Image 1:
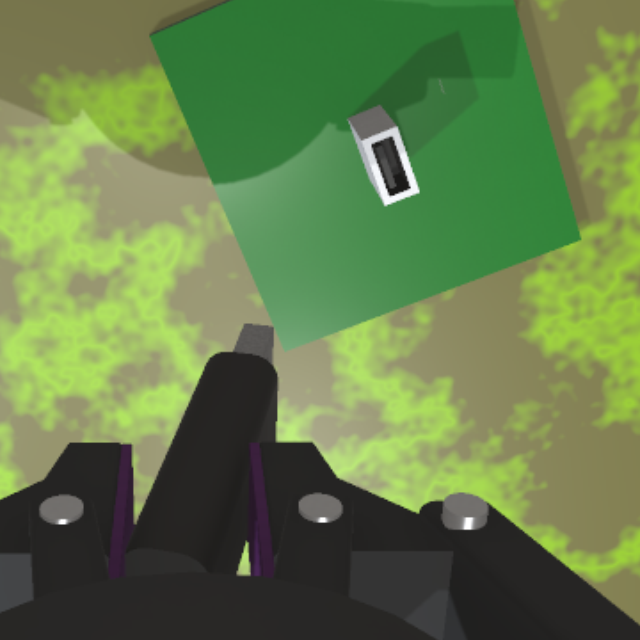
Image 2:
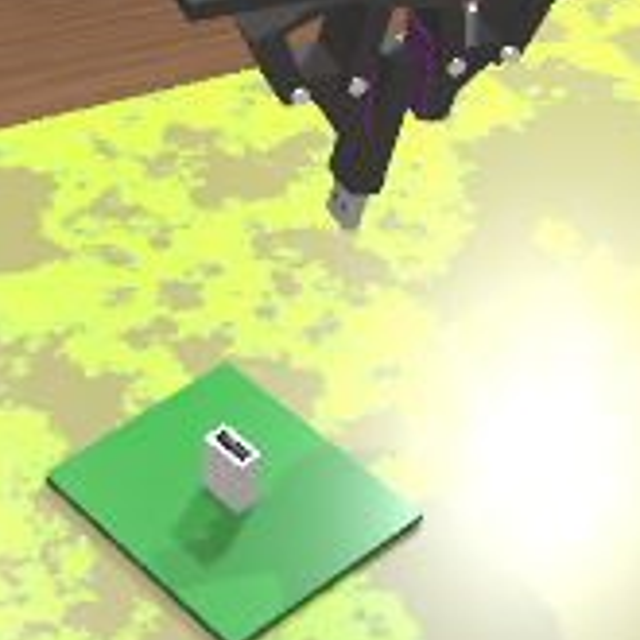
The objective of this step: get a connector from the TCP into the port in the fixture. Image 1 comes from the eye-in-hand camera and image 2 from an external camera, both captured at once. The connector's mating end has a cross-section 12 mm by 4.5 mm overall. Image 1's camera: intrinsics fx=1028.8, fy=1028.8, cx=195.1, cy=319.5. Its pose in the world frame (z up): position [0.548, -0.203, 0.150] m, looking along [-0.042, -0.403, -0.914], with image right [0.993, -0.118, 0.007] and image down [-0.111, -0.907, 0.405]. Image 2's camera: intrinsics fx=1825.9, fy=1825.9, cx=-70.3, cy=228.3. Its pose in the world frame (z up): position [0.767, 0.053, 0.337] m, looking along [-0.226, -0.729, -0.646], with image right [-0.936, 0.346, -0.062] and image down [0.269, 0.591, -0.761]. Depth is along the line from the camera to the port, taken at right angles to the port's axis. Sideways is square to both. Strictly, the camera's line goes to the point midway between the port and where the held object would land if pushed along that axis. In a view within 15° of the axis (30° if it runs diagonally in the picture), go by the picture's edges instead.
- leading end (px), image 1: (258, 357)
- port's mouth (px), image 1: (390, 166)
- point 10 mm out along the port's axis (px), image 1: (400, 180)
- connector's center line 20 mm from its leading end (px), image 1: (229, 437)
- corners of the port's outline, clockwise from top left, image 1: (370, 144), (392, 135), (410, 188), (389, 197)
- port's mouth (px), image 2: (232, 445)
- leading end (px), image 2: (341, 219)
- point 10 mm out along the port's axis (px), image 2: (234, 421)
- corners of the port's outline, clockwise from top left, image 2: (212, 437), (224, 430), (253, 454), (241, 461)
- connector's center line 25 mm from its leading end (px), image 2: (366, 138)
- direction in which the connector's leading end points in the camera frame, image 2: [-0.16, 0.86, 0.49]
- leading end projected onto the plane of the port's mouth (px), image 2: (321, 398)
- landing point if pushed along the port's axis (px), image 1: (237, 214)
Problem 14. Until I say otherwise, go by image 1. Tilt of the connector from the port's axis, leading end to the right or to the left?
right
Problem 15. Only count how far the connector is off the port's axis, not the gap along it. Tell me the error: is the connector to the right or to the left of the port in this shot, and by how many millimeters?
To the left, 33.2 millimeters
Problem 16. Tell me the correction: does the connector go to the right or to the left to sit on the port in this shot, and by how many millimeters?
To the right, 33.2 millimeters
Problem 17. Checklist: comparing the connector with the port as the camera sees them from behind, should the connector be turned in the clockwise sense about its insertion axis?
No
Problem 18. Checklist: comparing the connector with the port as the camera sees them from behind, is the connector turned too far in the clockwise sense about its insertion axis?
Yes
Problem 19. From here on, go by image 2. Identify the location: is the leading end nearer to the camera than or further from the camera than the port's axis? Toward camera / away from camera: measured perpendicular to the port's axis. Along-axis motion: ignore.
further
